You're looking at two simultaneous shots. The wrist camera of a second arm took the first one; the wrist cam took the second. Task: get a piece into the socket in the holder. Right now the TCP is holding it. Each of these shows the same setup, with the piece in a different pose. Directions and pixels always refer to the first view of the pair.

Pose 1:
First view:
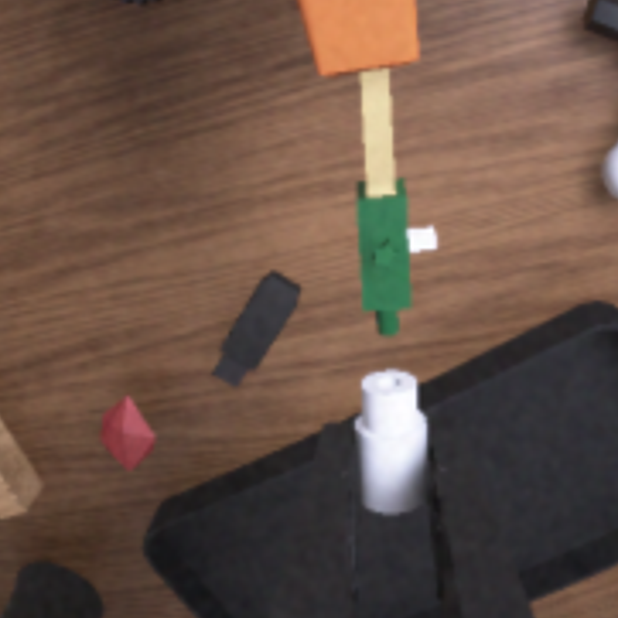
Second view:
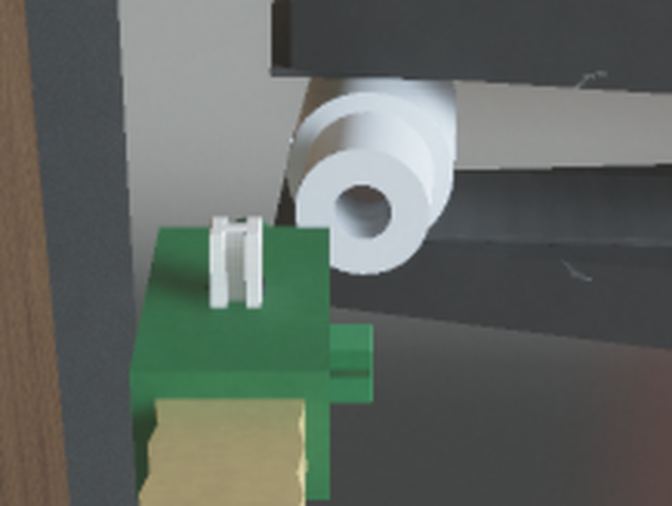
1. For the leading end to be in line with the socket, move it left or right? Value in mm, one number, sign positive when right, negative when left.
-0.2
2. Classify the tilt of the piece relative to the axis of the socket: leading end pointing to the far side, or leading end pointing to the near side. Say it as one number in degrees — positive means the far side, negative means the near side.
5
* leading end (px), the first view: (388, 332)
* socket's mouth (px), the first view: (388, 382)
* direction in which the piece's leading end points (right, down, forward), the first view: [0.06, 0.93, 0.35]

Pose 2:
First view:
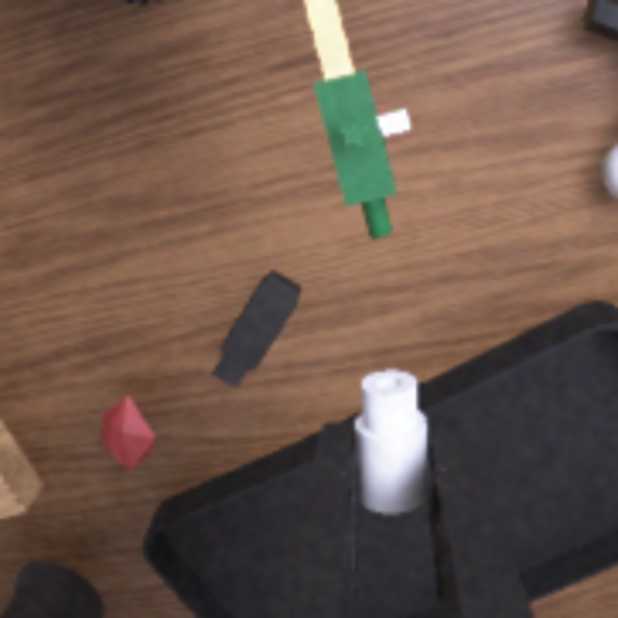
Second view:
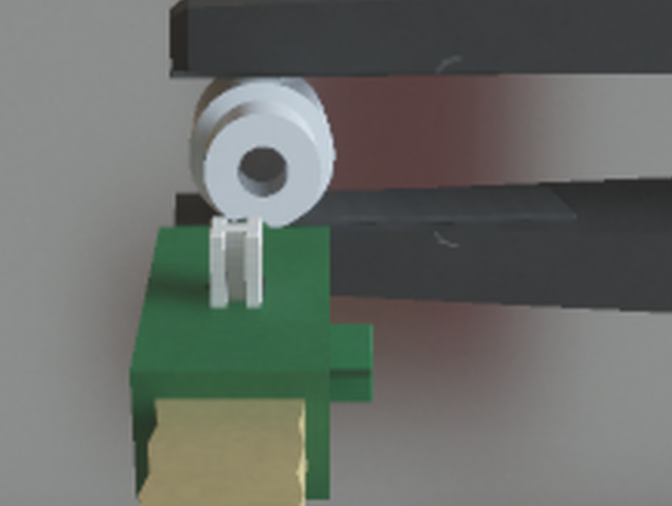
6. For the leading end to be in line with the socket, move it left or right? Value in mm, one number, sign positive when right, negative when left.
0.2
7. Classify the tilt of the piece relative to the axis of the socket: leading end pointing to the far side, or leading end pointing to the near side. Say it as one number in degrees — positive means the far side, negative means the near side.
-3
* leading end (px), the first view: (381, 235)
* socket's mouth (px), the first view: (388, 382)
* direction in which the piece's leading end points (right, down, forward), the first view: [0.25, 0.94, 0.21]
